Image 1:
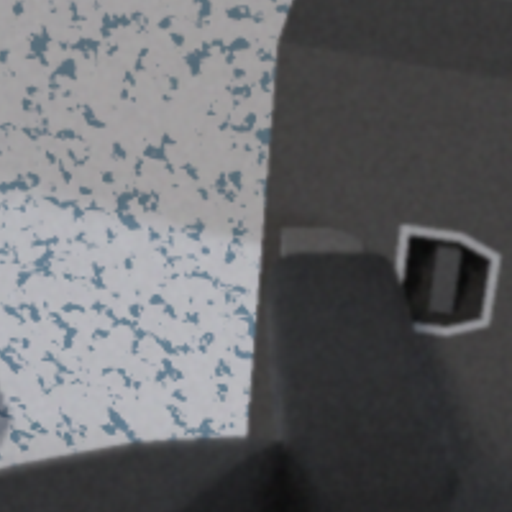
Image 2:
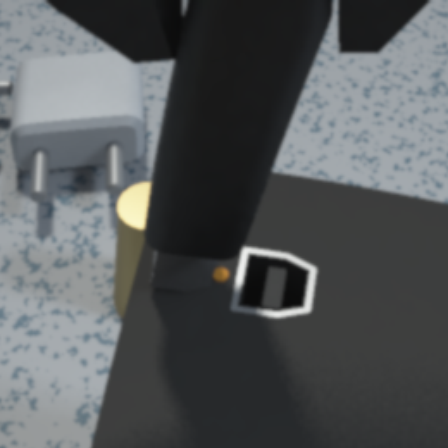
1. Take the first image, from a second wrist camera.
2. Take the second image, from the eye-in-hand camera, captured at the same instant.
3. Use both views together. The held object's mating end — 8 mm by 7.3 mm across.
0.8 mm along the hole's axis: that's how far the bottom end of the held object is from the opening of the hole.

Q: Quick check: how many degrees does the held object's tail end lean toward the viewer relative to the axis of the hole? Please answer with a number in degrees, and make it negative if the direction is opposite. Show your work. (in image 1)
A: If it were straight, the held object would be seen about 20° from end-on
It's seen about 26° from end-on
Its tail end leans 26 - 20 = 6° away from the viewer, so its tip points toward the viewer
Answer: -6
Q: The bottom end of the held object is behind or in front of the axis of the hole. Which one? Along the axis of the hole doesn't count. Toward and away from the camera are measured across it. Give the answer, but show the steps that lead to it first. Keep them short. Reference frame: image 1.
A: Image 1: tip at (321, 266), hole at (444, 283)
Image 2: tip at (182, 264), hole at (275, 283)
Let g be the gap along the axis, d the offset away from image 1's camera, and s the offset to the right in image 1
s ≈ -11.6 mm
In image 1 it looks -2.0 mm out along the axis: 0.35 g + 0.93 d + 0.11 s = -2.0
In image 2 it looks 0.9 mm out along the axis: 0.62 g - 0.79 d + 0.04 s = 0.9
Solving: g = 0.8 mm, d = -1.1 mm
Answer: In front
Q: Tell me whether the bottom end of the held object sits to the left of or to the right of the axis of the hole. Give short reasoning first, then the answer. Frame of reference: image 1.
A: Tip at (321, 266), hole at (444, 283)
Gap along the axis ≈ 0.8 mm
Pushed straight in, it lands at (321, 263)
Its miss has a component of 123.8 px to the left
Scale that way ≈ 10.66 px/mm
Offset = 123.8 / 10.66 = 11.6 mm
Answer: Left
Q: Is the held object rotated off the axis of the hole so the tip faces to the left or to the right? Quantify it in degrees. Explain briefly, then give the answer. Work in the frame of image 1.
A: Tip at (321, 266)
30 mm back along its center line: (354, 434)
If it were straight, that would be at (300, 402)
The difference has a component of 54.7 px to the right
At about 13.17 px/mm, that's 54.7 / 13.17 = 4.2 mm
Its tail end leans asin(4.2 / 30) = 8° that way, so its tip points to the left
Answer: 8 degrees left
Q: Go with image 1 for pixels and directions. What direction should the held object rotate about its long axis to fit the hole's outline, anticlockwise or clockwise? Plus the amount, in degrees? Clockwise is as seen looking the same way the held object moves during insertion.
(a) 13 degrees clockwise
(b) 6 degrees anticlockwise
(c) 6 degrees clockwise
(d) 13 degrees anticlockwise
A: c
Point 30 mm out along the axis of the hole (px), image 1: (451, 420)
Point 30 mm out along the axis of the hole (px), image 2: (304, 104)
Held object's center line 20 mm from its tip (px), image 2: (208, 164)
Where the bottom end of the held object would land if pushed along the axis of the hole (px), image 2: (182, 268)
